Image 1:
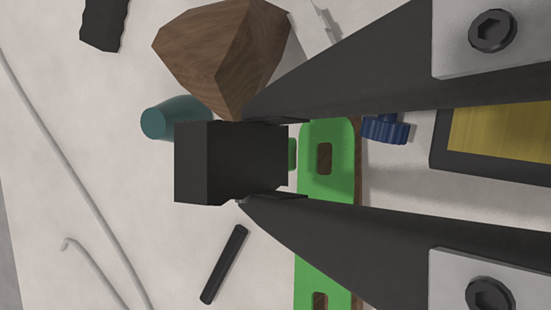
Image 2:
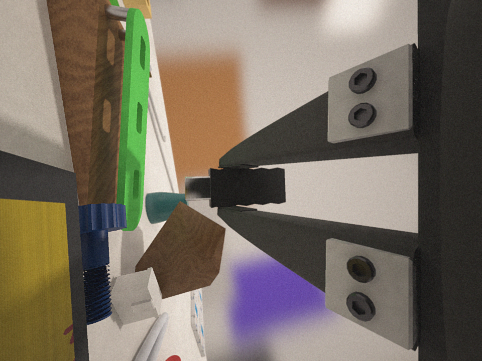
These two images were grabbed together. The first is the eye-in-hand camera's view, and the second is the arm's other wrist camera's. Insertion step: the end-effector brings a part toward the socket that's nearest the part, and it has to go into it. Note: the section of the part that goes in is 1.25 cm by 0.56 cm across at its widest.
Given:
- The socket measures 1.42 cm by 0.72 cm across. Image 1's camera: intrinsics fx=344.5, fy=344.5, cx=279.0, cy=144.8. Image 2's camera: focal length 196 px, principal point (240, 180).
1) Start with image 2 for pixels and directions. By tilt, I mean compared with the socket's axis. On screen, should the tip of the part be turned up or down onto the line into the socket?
up
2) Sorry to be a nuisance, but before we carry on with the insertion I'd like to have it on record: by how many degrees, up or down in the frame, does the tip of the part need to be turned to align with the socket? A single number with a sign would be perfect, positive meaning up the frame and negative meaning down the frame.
+4°
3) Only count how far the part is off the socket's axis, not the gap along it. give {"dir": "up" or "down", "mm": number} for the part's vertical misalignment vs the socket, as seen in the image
{"dir": "down", "mm": 1}
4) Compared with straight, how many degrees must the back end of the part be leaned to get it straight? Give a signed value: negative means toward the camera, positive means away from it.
-5°
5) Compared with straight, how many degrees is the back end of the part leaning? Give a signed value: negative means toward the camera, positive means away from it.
+5°
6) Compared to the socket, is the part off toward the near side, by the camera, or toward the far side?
Toward the far side, 7 mm.
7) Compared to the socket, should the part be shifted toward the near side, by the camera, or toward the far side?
Toward the near side, 7 mm.
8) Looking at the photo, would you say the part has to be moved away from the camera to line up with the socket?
No
